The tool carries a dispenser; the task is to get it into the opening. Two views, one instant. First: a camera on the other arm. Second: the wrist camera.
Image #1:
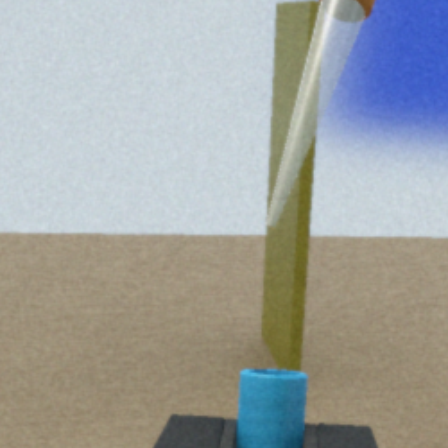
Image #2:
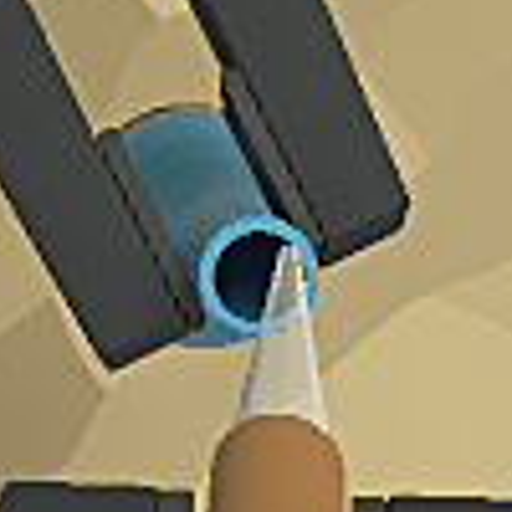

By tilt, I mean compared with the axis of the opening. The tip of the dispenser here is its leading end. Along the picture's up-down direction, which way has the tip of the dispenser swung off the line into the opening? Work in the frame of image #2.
Upward
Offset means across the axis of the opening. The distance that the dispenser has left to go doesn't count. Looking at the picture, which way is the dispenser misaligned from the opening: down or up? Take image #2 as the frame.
Up
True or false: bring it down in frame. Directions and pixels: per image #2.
True
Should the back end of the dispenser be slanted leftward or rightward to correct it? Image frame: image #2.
It should be slanted rightward.
